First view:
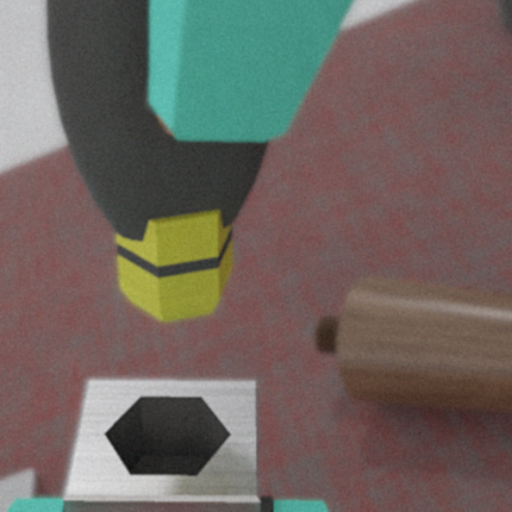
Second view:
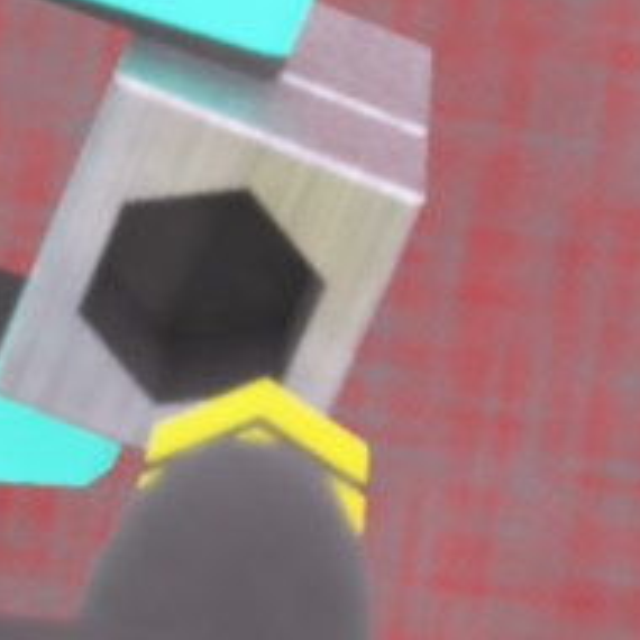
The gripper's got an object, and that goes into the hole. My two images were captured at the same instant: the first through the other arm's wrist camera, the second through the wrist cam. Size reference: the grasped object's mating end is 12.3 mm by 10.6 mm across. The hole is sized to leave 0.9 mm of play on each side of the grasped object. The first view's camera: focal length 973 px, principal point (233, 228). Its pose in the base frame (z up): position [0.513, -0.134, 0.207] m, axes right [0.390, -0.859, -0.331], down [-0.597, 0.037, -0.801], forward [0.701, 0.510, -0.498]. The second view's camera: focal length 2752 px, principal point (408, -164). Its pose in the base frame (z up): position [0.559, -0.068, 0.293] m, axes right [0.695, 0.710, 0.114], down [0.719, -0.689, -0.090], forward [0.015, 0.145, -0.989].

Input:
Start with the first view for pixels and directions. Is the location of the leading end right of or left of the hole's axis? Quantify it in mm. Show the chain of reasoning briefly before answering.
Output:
Leading end at (177, 293), hole at (167, 434)
Gap along the axis ≈ 15.5 mm
Pushed straight in, it lands at (181, 401)
Its miss has a component of 15.9 px right
Scale that way ≈ 8.82 px/mm
Offset = 15.9 / 8.82 = 1.8 mm
Answer: Right, 1.8 mm
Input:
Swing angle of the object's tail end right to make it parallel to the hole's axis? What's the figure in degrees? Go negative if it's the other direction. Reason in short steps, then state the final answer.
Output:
Leading end at (177, 293)
10 mm back along its center line: (174, 214)
If it were straight, that would be at (174, 214)
The difference has a component of 0.0 px left
At about 9.83 px/mm, that's 0.0 / 9.83 = 0.0 mm
Its tail end leans asin(0.0 / 10) = 0° that way
Answer: 0
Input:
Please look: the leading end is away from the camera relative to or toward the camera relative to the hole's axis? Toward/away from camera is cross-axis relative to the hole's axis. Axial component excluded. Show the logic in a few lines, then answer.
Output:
The first view: leading end at (177, 293), hole at (167, 434)
The second view: leading end at (259, 474), hole at (201, 297)
Let g be the gap along the axis, d the offset away from the first view's camera, and s the offset to the right in the first view
s ≈ 1.8 mm
In the first view it looks 14.6 mm out along the axis: 0.72 g + 0.7 d - 0.01 s = 14.6
In the second view it looks 5.0 mm across the axis (right is positive): 1.0 d - 0.06 s = 5.0
Solving: g = 15.3 mm, d = 5.1 mm
Answer: Away
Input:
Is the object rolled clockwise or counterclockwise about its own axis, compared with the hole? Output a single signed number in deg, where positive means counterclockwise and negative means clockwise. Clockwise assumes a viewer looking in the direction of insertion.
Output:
+17
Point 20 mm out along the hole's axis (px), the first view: (160, 288)
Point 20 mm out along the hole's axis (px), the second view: (162, 452)
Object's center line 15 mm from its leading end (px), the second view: (235, 620)
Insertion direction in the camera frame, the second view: [0.02, -0.22, 0.98]
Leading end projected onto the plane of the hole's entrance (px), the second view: (279, 352)
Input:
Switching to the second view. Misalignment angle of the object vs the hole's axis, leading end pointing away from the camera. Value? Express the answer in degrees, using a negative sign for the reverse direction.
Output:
0
